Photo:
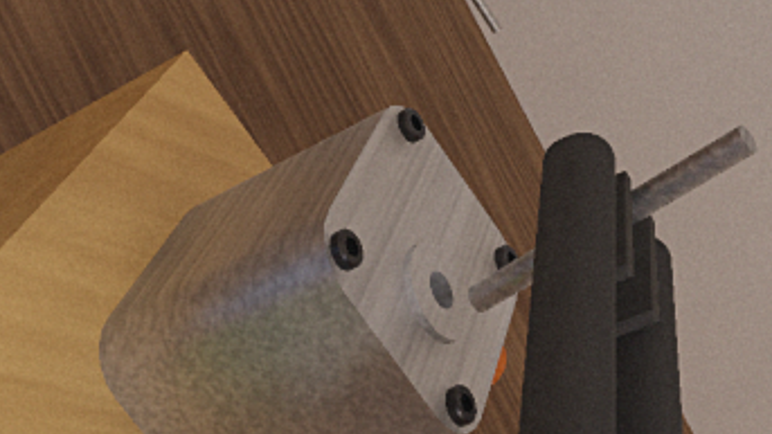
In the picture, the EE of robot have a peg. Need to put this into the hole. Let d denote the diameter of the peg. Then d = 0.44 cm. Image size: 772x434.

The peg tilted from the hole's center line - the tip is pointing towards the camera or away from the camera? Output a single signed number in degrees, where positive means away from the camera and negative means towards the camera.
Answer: 3

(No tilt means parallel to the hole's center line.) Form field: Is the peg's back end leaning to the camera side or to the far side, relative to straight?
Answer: The back end leans 3° to the camera side.

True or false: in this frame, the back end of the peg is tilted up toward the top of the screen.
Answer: True

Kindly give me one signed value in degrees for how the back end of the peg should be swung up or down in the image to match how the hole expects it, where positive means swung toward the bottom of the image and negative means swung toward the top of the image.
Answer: +6°

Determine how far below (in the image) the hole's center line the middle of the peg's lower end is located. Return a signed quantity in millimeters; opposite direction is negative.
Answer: 3.6

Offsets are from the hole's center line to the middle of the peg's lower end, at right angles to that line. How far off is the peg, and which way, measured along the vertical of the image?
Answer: 3.6 mm toward the bottom

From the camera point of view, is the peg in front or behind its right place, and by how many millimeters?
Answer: In front, 2.3 mm

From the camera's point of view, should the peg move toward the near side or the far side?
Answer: Toward the far side.

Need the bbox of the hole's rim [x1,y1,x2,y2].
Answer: [429, 270, 453, 309]

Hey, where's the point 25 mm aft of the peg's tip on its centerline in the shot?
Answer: (603, 224)

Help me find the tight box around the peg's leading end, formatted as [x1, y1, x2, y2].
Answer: [468, 286, 486, 312]

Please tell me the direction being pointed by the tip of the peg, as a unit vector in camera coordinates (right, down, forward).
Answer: [-0.77, 0.54, 0.33]

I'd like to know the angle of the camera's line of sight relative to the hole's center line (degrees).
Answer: 61

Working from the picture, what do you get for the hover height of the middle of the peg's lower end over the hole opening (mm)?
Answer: 6.6

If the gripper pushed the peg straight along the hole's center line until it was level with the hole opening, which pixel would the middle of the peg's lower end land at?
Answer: (443, 314)

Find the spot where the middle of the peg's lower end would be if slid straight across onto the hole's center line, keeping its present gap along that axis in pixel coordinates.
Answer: (475, 274)

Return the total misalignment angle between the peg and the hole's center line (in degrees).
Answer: 7
